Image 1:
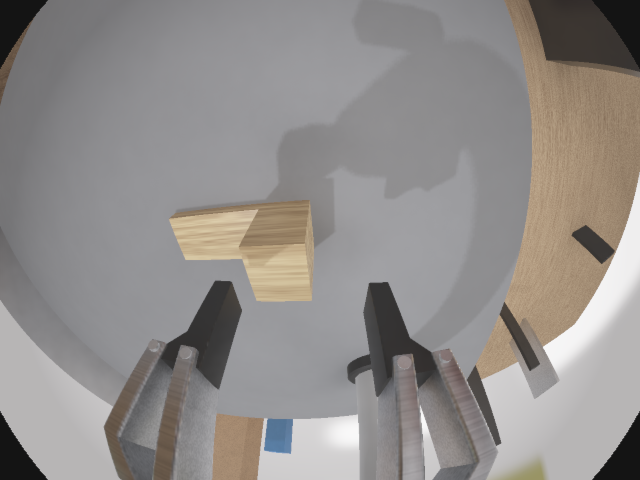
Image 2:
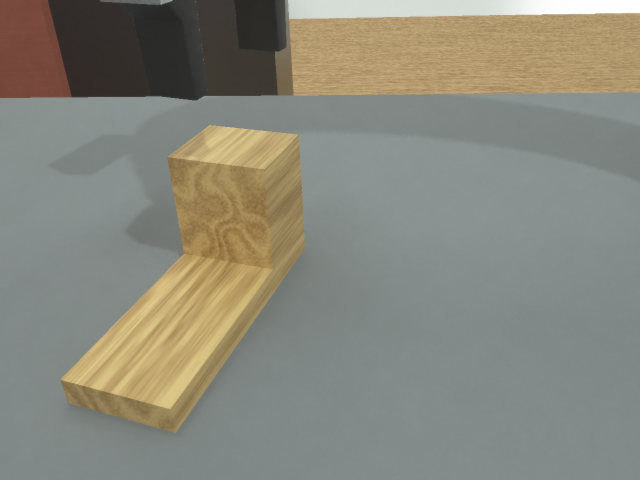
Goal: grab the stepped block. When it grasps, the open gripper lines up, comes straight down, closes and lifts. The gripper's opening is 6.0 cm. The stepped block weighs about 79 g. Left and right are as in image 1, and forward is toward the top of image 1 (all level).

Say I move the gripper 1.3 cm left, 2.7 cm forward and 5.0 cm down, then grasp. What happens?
The fingers miss it, and close on air.

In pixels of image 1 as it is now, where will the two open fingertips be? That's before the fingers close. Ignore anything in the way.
[233, 202] and [335, 200]

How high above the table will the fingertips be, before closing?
3.6 cm
